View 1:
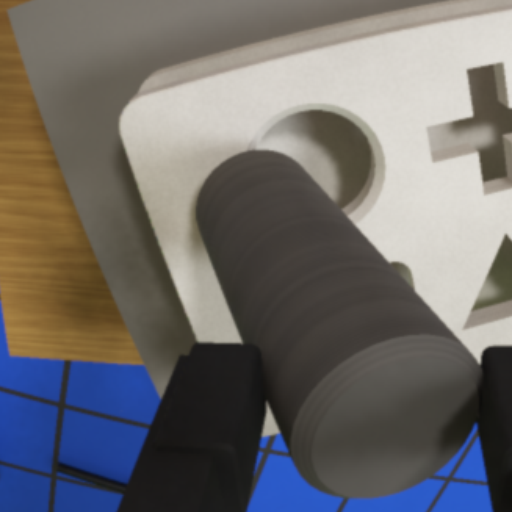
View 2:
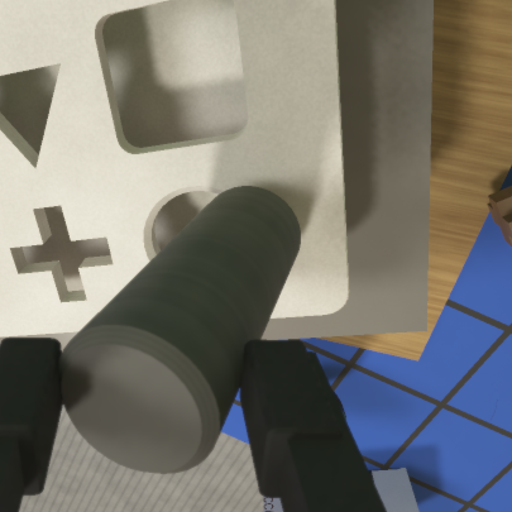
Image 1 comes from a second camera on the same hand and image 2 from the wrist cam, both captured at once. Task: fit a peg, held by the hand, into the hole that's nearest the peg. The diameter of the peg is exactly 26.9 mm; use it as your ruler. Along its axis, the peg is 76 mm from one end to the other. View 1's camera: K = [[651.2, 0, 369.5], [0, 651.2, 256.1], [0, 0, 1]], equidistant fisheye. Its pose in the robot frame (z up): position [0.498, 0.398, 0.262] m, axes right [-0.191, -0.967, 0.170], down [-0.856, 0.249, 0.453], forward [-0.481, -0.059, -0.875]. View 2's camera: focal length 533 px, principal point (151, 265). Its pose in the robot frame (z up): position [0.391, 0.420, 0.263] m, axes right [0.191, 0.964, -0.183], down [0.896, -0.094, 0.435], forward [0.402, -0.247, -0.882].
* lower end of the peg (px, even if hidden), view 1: (254, 205)
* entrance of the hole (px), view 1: (314, 173)
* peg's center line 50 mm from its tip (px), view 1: (329, 325)
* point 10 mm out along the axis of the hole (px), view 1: (319, 189)
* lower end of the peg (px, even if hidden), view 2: (250, 232)
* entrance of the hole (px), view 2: (199, 241)
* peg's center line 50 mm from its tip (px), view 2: (187, 324)
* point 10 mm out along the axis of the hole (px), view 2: (195, 256)
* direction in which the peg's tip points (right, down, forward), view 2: [0.39, -0.40, 0.83]
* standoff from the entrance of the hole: 0.36 cm
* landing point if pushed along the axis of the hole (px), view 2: (250, 227)
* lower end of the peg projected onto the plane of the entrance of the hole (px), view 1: (254, 198)
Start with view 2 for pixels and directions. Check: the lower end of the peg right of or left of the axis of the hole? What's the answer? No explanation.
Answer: right
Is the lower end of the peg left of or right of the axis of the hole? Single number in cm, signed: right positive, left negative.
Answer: 1.33
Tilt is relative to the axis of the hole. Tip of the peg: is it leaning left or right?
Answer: Right.
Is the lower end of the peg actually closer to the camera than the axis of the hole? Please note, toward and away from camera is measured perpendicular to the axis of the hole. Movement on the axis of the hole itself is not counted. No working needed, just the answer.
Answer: yes
